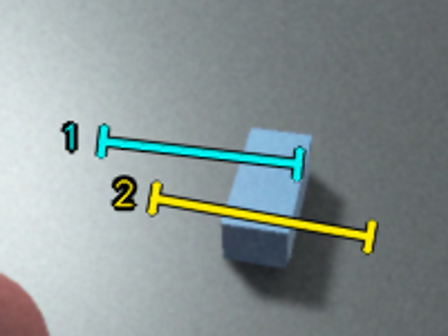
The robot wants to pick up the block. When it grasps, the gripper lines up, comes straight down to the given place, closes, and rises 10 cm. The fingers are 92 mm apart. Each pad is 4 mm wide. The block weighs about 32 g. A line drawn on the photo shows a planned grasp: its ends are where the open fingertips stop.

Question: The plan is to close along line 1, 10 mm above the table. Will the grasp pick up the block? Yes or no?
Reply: No
